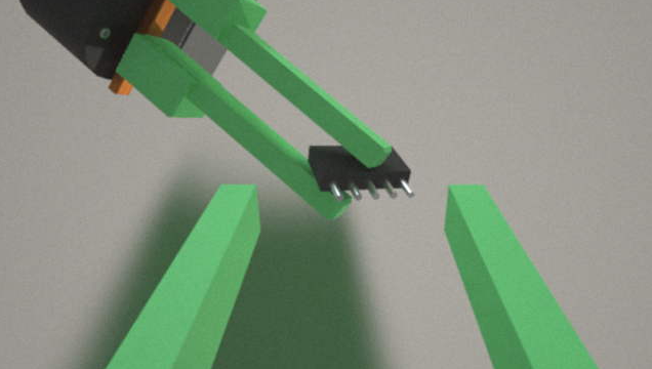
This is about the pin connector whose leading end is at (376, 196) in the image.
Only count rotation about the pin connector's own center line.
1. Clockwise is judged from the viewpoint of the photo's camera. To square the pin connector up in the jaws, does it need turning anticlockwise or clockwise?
clockwise
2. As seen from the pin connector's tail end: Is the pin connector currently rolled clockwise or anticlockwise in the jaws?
clockwise
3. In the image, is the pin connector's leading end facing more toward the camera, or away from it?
toward
